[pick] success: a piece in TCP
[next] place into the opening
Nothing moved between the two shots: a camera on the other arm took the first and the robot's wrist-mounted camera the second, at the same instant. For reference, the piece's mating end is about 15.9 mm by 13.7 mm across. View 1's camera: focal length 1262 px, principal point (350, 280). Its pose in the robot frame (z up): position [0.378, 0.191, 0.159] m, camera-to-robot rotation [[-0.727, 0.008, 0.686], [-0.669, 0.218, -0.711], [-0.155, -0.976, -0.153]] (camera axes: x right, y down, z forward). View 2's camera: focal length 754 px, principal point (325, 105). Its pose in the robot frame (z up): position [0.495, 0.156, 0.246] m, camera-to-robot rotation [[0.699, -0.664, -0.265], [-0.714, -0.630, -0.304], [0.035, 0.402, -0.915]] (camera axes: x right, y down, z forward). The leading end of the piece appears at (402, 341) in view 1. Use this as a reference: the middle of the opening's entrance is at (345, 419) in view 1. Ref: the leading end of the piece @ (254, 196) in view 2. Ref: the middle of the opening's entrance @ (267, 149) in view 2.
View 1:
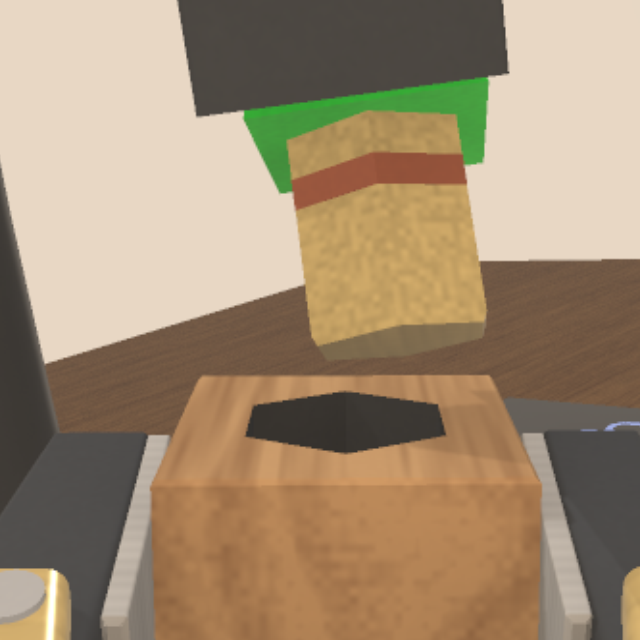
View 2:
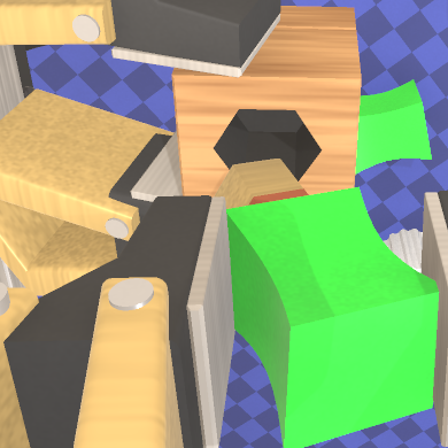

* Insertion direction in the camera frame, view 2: [-0.01, -0.54, 0.84]
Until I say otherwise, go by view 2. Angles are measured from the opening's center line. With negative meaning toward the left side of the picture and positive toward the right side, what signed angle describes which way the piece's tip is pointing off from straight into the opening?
-21.7°
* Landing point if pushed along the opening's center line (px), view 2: (257, 170)
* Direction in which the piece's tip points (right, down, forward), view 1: [0.13, 0.97, -0.22]
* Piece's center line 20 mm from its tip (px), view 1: (369, 107)
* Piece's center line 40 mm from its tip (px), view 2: (360, 359)
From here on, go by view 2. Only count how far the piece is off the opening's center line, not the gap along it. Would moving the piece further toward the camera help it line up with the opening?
Yes
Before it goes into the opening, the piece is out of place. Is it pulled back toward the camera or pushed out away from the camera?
Pushed out
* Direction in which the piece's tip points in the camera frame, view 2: [-0.40, -0.39, 0.83]
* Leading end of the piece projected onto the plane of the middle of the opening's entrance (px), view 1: (402, 425)
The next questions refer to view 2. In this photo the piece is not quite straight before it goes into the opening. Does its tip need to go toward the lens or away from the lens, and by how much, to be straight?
Toward the lens, 9.9°
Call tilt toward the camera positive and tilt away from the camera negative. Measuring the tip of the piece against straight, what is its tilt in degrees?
-9.9°
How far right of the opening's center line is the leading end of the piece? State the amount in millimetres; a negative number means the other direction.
-1
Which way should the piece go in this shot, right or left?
It should go right.
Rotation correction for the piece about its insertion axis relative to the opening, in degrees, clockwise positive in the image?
-3.6
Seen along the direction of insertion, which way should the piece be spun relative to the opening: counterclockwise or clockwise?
It should be spun counterclockwise.
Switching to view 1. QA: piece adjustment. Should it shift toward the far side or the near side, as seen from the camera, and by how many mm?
Far side, 2 mm
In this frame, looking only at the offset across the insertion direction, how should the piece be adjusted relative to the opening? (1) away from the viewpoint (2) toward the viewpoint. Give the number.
1
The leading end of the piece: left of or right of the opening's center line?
Right
